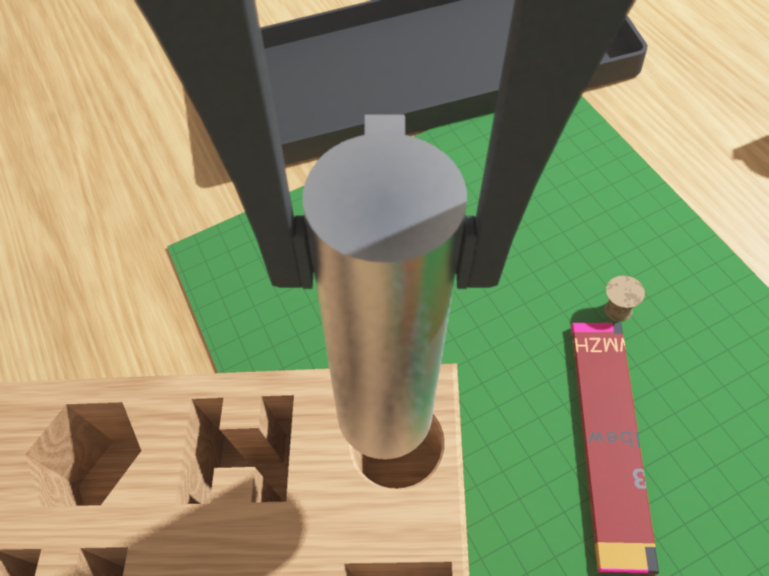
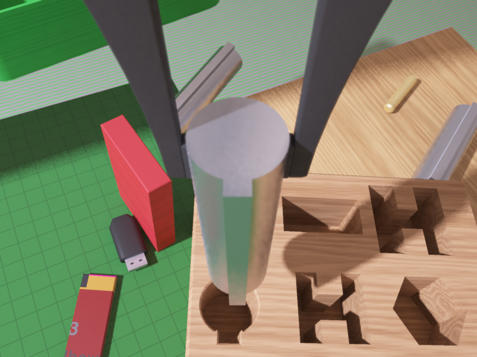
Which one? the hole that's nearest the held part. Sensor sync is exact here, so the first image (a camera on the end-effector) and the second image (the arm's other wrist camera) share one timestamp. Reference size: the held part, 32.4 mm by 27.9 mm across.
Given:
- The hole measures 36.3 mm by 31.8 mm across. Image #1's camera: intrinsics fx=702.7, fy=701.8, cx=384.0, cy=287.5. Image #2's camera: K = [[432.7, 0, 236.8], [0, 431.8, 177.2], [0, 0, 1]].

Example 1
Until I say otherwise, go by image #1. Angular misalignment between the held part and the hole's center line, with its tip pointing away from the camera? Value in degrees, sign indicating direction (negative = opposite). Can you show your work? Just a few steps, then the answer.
If it were straight, the held part would be seen about 22° from end-on
It's seen about 21° from end-on
Its upper end leans 22 - 21 = 1° towards the camera, so its tip points away from the camera
So: 1
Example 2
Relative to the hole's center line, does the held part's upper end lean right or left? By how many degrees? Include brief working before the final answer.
Tip at (384, 412)
50 mm back along its center line: (384, 334)
If it were straight, that would be at (363, 333)
The difference has a component of 20.3 px right
At about 4.3 px/mm, that's 20.3 / 4.3 = 4.7 mm
Its upper end leans asin(4.7 / 50) = 5° that way, so its tip points left
So: Right, 5 degrees
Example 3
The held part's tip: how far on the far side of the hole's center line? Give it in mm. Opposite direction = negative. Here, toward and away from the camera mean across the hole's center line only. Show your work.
Image #1: tip at (384, 412), hole at (396, 442)
Image #2: tip at (237, 265), hole at (229, 304)
Let g be the gap along the axis, d the offset away from image #1's camera, and s the offset to the right in image #1
s ≈ -1.3 mm
In image #1 it looks 9.3 mm out along the axis: 0.33 g + 0.94 d + 0.01 s = 9.3
In image #2 it looks 17.7 mm out along the axis: 0.26 g - 0.83 d - 0.5 s = 17.7
Solving: g = 45.8 mm, d = -6.2 mm
So: -6.2
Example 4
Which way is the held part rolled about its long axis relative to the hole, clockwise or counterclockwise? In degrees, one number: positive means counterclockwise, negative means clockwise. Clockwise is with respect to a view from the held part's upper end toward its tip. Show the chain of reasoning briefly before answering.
Across its tip, its midline runs from (337, 412) to (431, 412)
Matched to the hole, that would run from (337, 412) to (431, 412)
So it's rolled about 0°
So: 0
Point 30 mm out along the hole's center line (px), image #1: (388, 411)
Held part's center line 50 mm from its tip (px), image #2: (237, 219)
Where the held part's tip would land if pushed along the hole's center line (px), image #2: (229, 292)
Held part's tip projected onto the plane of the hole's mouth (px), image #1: (397, 460)
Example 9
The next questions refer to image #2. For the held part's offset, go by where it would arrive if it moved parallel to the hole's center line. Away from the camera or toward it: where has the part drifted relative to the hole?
Away from it
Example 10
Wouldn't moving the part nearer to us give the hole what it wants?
Yes
